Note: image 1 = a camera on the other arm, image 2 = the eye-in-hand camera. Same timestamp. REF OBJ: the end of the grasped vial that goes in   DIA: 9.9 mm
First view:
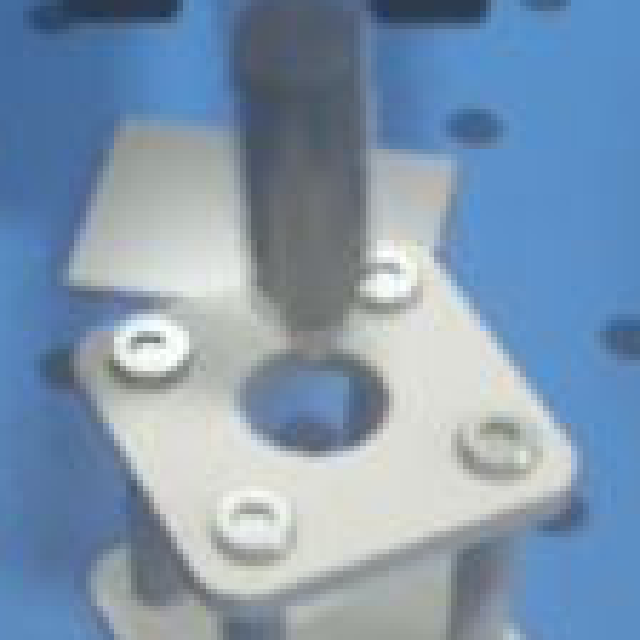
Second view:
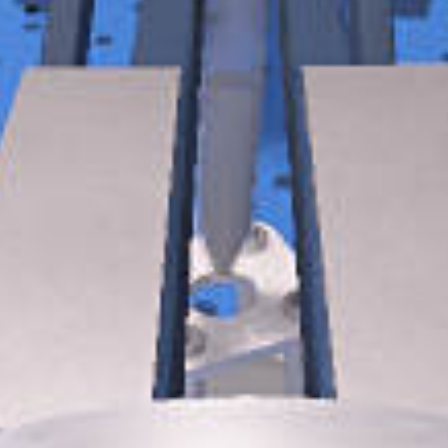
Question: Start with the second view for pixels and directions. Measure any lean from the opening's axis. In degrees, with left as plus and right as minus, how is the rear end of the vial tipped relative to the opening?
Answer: -3.9°
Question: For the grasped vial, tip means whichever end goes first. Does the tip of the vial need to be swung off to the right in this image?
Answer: Yes.
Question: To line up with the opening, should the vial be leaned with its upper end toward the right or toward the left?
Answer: Its upper end should be leaned toward the left.
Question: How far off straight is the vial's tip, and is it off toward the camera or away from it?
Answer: 10.0°, toward the camera
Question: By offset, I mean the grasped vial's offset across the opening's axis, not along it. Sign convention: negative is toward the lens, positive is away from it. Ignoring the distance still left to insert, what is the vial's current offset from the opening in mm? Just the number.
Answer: -1.2
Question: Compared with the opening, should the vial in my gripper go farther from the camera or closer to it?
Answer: It should go farther from the camera.
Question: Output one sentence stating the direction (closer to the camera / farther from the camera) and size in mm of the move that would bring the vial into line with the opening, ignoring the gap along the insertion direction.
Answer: Move it 1.2 mm farther from the camera.
